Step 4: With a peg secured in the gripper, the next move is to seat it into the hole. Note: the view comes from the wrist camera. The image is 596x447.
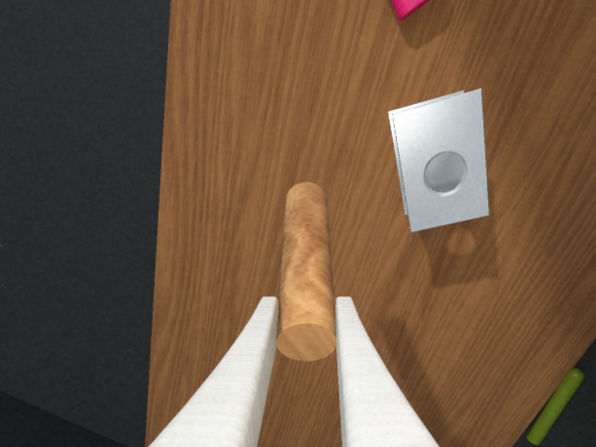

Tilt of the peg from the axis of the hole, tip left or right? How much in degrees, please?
7° left
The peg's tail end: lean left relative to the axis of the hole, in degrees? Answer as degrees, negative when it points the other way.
-7
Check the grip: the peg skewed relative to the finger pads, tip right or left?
left
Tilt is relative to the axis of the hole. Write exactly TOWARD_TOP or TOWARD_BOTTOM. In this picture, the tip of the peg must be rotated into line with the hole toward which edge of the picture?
TOWARD_BOTTOM
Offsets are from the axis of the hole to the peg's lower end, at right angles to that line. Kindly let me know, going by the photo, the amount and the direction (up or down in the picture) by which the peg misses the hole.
Down, 6 mm
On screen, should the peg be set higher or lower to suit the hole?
higher
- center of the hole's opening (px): (445, 174)
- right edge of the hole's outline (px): (465, 174)
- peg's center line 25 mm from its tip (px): (306, 235)
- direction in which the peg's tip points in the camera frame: [-0.03, -0.74, 0.67]
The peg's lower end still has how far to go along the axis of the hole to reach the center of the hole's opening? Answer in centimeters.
Unclear from nearly end-on: about 2.4 to 4.7 cm. A look from the side would help.
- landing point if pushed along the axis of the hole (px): (317, 183)
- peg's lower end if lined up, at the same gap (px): (462, 190)
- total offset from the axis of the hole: 6.6 cm
